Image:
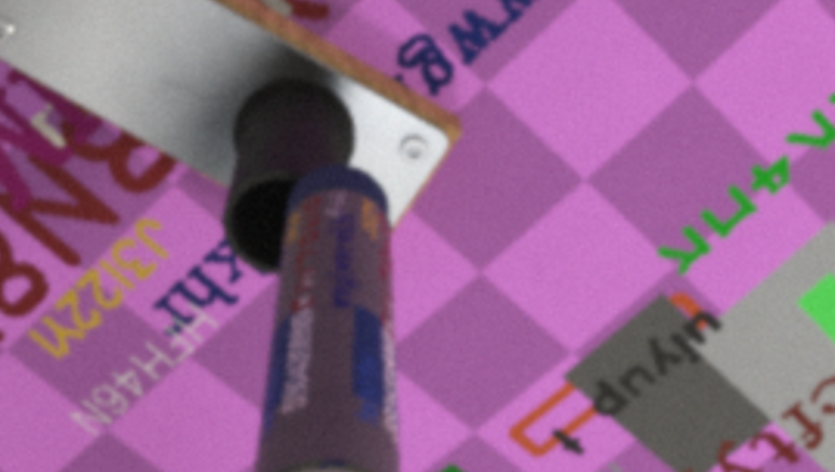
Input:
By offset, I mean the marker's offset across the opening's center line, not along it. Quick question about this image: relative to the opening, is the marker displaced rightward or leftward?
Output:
It's displaced rightward.

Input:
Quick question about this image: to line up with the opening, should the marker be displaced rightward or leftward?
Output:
It should be displaced leftward.

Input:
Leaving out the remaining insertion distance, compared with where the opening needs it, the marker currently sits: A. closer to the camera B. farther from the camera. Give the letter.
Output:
A

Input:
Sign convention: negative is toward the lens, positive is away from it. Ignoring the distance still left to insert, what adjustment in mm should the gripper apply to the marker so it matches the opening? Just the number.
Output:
5.9
